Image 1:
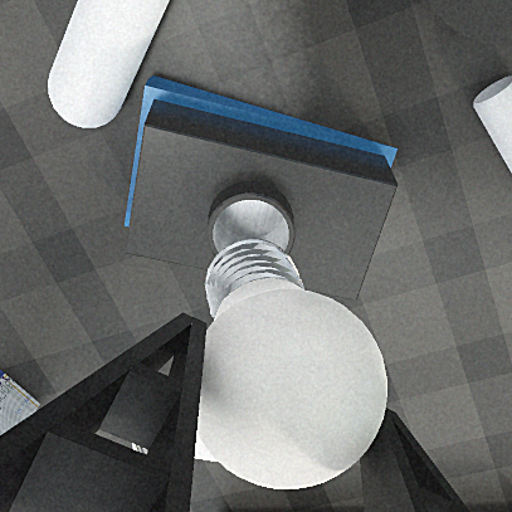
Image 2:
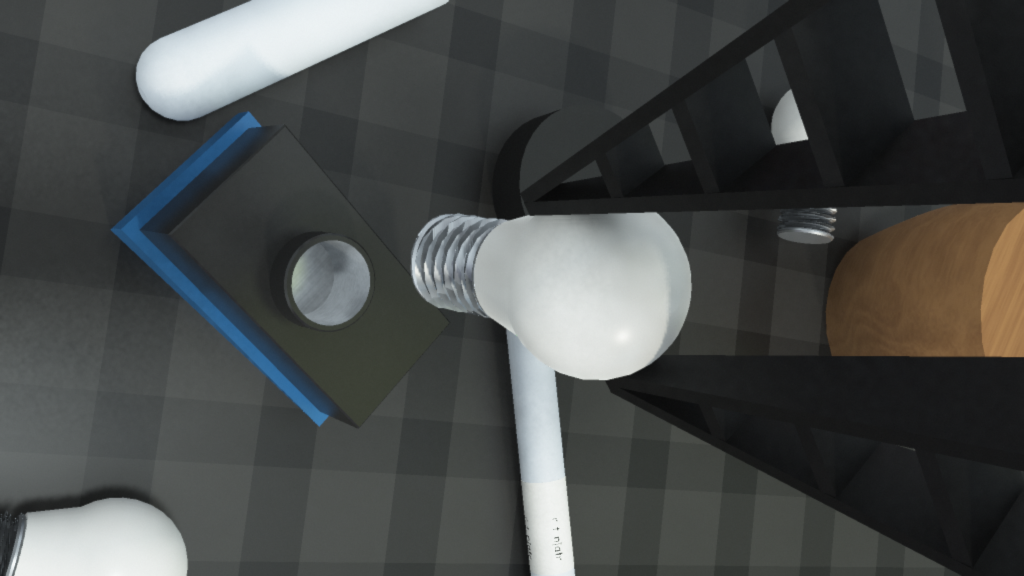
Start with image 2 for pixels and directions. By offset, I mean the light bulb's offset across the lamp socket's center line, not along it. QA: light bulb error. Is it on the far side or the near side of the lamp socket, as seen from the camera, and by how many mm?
Far side, 3 mm
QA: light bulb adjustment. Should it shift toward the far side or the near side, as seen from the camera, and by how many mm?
Near side, 3 mm
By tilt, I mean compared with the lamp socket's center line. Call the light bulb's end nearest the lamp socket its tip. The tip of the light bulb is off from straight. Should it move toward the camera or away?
away
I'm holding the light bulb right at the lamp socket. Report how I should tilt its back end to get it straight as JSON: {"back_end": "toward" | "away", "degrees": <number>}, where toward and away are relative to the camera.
{"back_end": "toward", "degrees": 9}
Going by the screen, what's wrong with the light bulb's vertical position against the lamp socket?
It's high
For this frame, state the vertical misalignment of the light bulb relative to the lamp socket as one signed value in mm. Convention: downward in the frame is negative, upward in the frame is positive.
+8 mm
